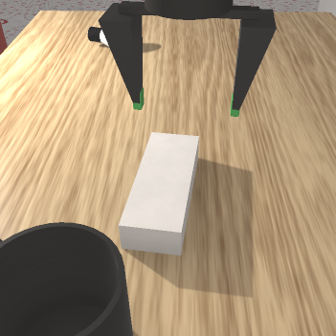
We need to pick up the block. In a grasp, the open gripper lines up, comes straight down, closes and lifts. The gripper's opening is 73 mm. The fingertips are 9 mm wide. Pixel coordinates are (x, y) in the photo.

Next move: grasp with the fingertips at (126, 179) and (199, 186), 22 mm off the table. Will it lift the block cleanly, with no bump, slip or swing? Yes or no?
Yes
